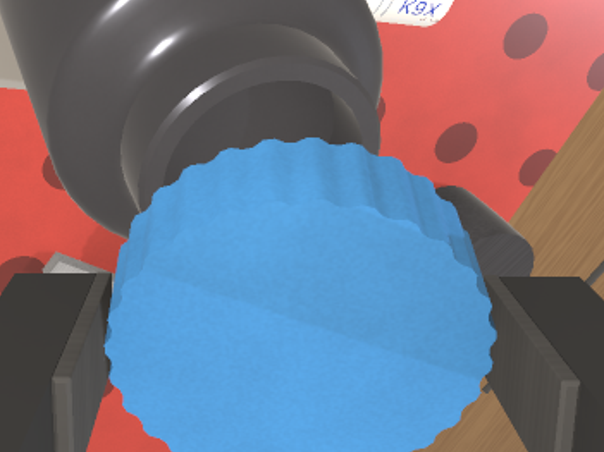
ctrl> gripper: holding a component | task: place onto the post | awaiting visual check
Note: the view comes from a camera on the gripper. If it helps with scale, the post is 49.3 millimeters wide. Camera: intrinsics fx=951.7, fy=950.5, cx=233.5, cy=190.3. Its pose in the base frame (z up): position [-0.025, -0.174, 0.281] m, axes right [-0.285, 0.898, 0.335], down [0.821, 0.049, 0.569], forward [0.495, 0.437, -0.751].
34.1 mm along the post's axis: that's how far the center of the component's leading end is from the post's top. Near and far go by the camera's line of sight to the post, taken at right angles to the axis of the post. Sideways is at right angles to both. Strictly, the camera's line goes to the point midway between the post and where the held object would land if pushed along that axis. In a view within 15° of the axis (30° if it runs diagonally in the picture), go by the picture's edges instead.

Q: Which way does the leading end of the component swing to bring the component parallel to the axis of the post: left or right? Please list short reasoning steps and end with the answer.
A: Leading end at (294, 289)
10 mm back along its center line: (297, 333)
If it were straight, that would be at (320, 332)
The difference has a component of 19.3 px left
At about 6.67 px/mm, that's 19.3 / 6.67 = 2.9 mm
Its tail end leans asin(2.9 / 10) = 17° that way, so its leading end points right
Final answer: Left

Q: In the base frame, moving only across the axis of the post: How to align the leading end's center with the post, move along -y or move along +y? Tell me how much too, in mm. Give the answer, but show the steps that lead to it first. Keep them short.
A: Move right ≈ 6.2 mm, along [-0.68, 0.73, 0.00]
Move farther from the camera ≈ 6.3 mm, along [0.73, 0.68, 0.00]
y: 6.2 × 0.73 + 6.3 × 0.68 = 8.8 mm
Final answer: 8.8 mm +y

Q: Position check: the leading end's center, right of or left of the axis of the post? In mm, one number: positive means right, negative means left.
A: -6.2

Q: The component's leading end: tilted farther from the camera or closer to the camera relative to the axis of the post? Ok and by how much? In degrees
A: 11 deg farther

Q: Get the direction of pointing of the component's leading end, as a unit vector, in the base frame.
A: [-0.06, 0.34, -0.94]

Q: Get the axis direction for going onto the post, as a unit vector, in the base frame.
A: [0.00, 0.00, -1.00]

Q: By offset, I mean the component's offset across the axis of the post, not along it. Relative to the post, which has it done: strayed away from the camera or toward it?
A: toward

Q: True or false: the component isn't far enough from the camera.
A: True

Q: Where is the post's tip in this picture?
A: (265, 174)

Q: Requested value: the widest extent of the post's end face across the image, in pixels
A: 250

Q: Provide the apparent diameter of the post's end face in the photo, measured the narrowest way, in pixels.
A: 186

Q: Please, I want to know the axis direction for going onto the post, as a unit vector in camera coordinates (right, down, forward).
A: [-0.33, -0.57, 0.75]

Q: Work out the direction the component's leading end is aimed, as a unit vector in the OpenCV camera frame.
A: [0.01, -0.57, 0.82]

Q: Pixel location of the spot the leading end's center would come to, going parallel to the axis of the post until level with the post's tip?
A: (224, 170)
